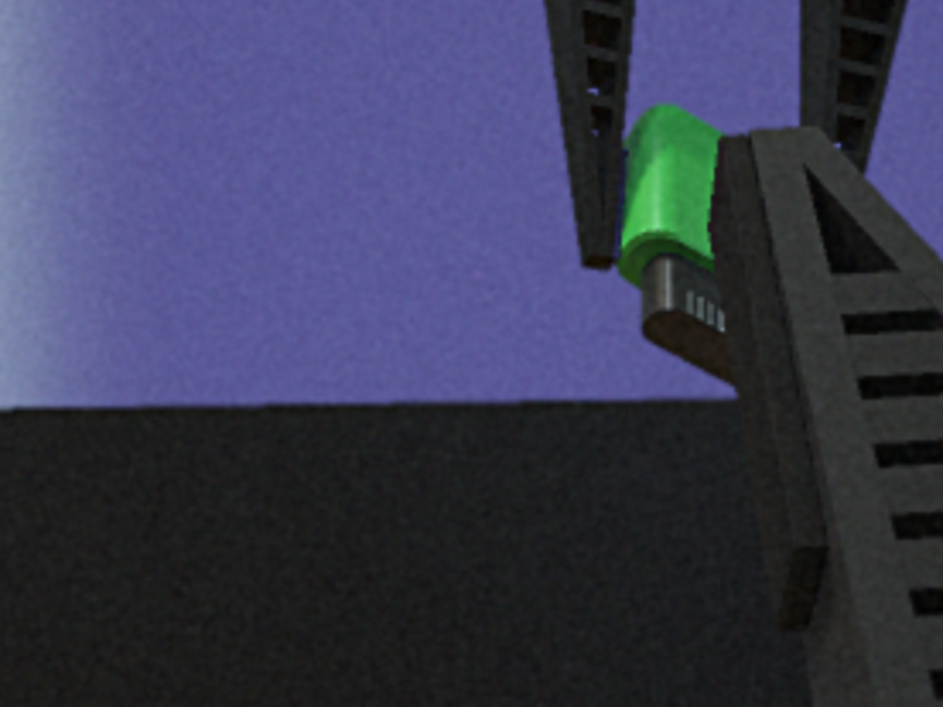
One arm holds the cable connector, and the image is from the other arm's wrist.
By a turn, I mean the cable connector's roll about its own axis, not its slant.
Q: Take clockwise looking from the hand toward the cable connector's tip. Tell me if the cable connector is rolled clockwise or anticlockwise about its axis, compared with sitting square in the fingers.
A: Anticlockwise
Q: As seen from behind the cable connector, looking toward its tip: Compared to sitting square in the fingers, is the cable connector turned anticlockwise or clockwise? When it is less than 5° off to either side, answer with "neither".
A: Anticlockwise
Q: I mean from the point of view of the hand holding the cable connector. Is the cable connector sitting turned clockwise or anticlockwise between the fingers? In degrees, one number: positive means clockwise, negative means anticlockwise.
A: -17
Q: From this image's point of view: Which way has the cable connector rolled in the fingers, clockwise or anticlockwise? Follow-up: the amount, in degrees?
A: Clockwise, 17°
